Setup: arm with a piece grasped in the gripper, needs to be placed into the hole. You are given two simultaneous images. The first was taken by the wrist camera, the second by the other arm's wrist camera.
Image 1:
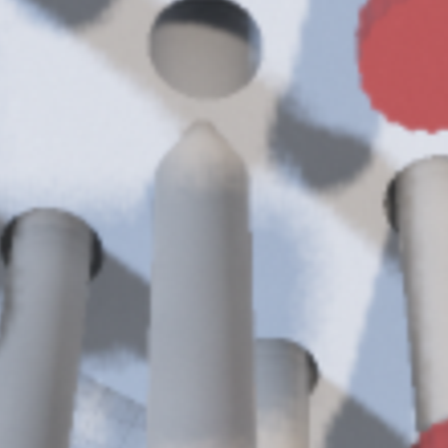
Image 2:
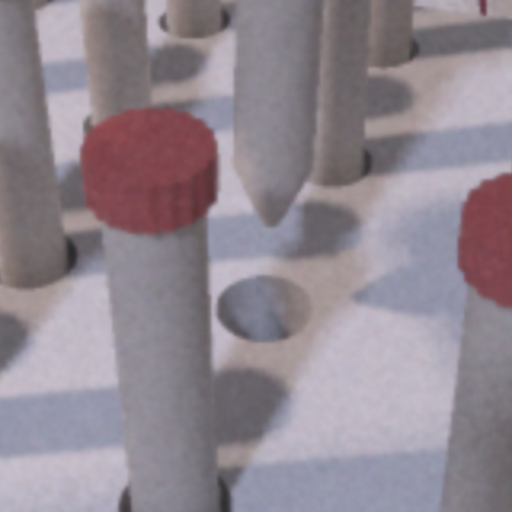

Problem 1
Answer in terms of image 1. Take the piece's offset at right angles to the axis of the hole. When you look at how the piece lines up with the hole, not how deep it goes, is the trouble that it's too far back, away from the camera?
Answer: Yes
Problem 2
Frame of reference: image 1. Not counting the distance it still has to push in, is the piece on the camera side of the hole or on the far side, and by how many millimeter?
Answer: On the far side, 1.0 mm.
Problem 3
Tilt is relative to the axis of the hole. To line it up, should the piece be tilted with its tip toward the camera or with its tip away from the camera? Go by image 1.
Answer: Tilt it 2.4° with its tip away from the camera.
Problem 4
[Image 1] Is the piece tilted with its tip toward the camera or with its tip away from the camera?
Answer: It's tilted 2.4° with its tip toward the camera.
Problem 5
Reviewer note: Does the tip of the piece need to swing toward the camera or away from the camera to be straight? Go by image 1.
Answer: The tip needs to swing 2.4° away from the camera.
